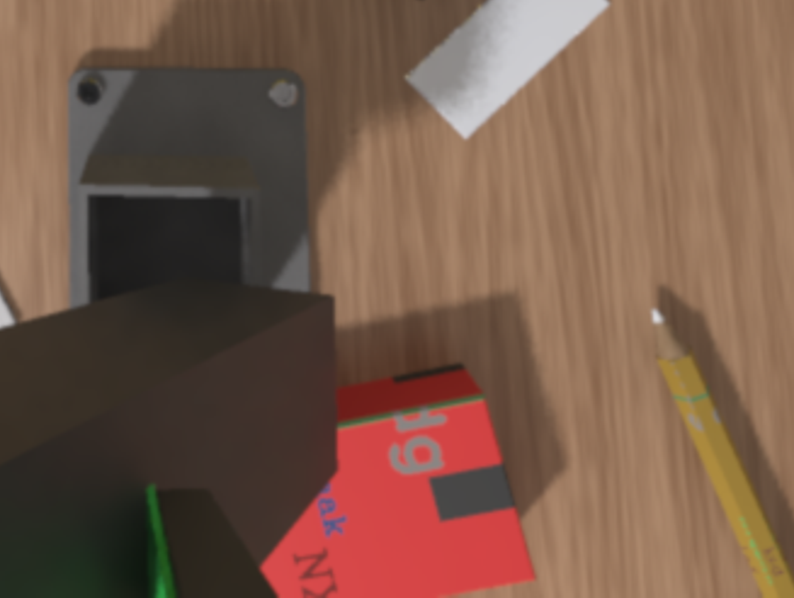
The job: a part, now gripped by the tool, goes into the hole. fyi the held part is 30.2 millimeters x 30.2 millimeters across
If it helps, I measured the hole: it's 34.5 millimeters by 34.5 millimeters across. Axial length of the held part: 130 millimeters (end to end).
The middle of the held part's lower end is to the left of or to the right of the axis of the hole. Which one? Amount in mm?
Right, 15.2 mm
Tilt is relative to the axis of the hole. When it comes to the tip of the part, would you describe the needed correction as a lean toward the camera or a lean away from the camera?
Toward
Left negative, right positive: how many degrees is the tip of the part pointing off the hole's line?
19°
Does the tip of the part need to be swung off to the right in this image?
No.
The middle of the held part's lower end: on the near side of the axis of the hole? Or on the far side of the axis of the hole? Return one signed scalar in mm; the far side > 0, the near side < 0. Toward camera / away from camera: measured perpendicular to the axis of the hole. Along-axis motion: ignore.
14.5
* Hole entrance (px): [169, 279]
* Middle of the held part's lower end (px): [257, 368]
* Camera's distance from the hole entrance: 22.5 cm
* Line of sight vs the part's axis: 19°
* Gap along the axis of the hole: 11.8 mm
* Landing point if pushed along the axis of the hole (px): [252, 344]
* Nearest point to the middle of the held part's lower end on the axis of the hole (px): [170, 299]
